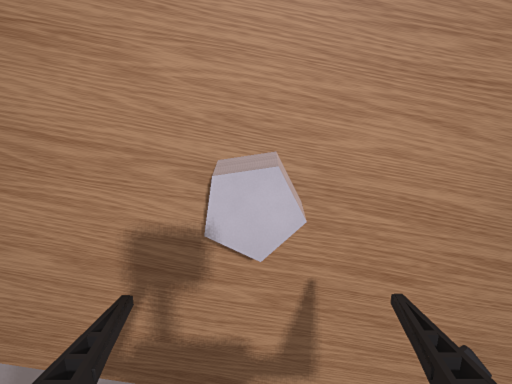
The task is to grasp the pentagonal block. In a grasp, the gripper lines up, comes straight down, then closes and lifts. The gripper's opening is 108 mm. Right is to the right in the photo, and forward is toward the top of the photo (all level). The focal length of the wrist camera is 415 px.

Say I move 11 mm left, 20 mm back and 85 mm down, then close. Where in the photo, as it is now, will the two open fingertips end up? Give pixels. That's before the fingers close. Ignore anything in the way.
(157, 249) and (329, 248)

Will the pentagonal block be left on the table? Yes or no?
Yes

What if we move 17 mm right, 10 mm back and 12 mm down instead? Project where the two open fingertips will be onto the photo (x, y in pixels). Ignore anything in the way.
(181, 303) and (419, 302)

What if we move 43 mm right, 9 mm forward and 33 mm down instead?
(238, 246) and (461, 244)
